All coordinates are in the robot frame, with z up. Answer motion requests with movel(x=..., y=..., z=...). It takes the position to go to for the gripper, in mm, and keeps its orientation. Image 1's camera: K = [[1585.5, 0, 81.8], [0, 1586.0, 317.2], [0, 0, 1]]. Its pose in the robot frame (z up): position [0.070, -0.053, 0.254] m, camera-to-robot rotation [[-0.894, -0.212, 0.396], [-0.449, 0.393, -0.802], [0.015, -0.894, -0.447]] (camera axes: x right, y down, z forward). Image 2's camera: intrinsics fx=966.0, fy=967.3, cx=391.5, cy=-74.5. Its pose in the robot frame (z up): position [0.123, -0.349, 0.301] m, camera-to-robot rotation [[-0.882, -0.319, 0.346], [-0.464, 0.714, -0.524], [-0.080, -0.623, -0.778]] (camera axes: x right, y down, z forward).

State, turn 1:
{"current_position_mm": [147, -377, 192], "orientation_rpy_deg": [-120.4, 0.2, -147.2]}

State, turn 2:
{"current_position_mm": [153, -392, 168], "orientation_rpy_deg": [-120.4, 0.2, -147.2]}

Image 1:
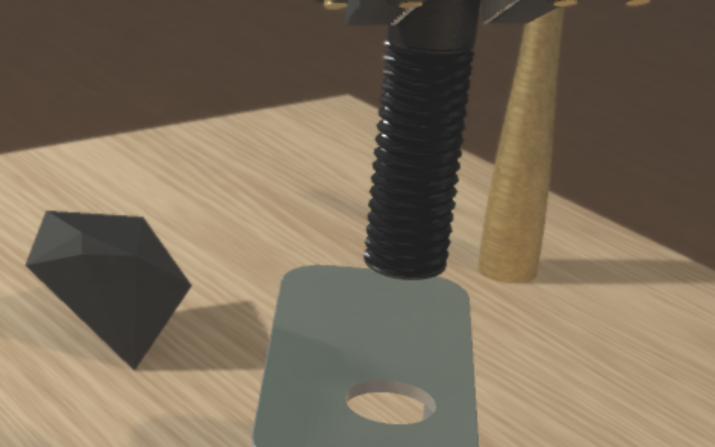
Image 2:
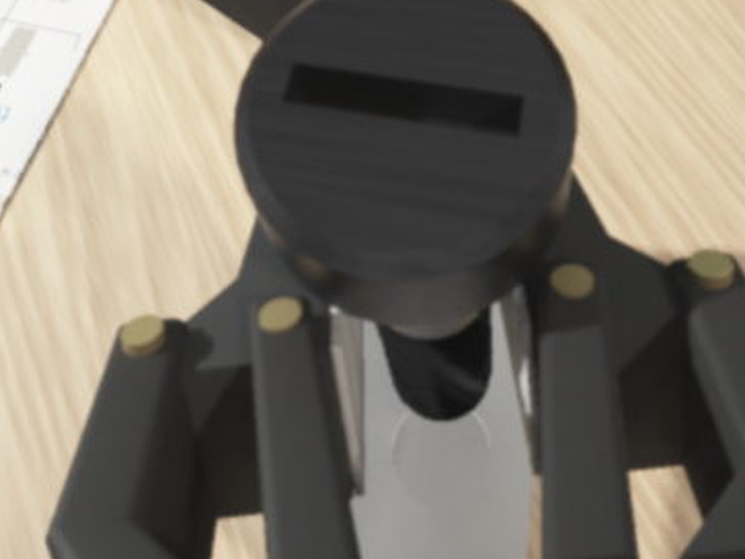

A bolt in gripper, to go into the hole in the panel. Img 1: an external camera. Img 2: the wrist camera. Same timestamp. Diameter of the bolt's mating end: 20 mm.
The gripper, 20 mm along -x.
movel(x=133, y=-392, z=168)

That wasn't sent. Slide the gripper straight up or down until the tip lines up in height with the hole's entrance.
movel(x=153, y=-392, z=136)
